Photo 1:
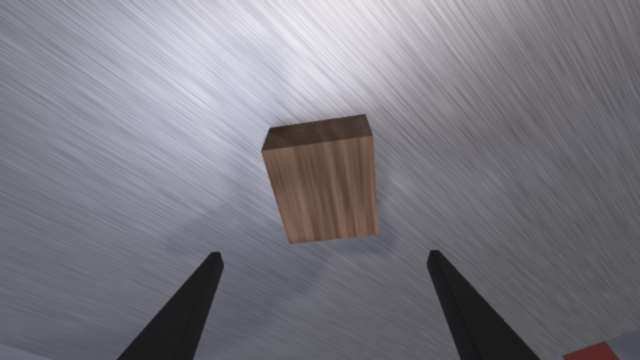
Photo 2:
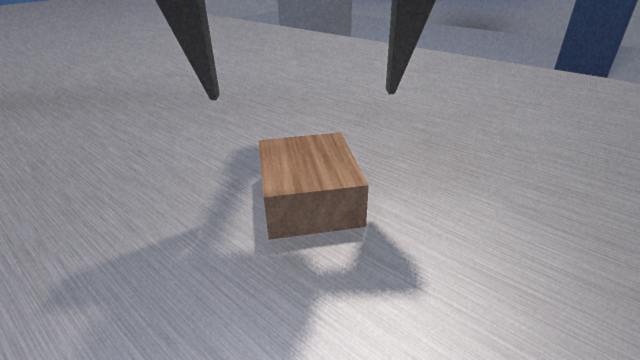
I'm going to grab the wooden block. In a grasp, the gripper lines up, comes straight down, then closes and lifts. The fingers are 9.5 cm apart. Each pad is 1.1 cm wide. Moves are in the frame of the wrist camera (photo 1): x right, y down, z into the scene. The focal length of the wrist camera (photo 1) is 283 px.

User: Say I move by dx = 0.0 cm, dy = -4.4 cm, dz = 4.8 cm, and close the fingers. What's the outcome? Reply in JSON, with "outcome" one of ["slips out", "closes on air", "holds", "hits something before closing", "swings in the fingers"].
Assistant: {"outcome": "holds"}

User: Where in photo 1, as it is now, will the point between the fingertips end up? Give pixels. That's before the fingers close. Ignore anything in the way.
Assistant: [323, 166]

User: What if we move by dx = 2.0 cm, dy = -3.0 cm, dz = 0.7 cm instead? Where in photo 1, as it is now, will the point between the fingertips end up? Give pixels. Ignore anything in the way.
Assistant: [366, 191]

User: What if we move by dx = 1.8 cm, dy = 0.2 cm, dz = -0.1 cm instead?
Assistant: [364, 261]
